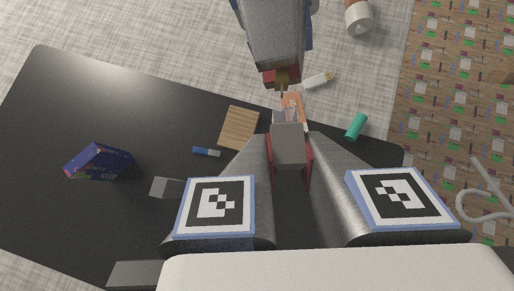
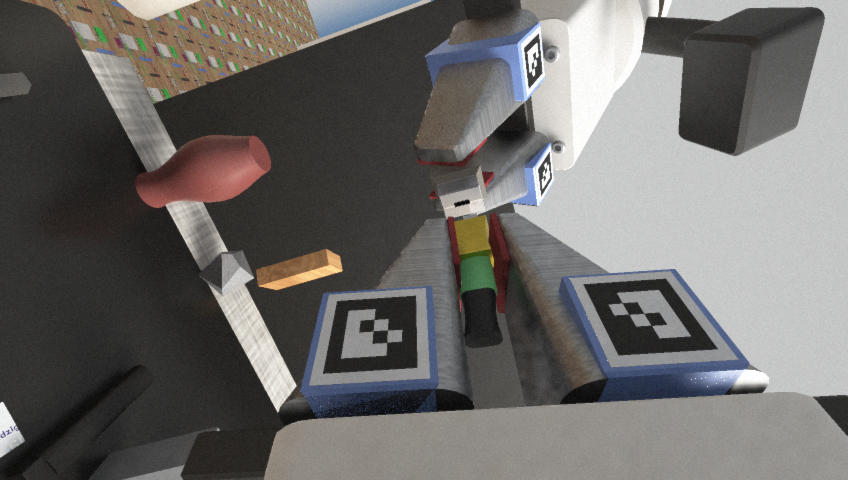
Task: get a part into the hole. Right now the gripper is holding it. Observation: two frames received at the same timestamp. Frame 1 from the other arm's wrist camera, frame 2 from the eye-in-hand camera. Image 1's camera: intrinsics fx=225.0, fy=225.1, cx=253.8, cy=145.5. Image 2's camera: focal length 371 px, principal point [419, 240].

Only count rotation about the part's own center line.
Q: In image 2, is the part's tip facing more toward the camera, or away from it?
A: Away

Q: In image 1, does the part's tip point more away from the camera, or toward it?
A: Toward
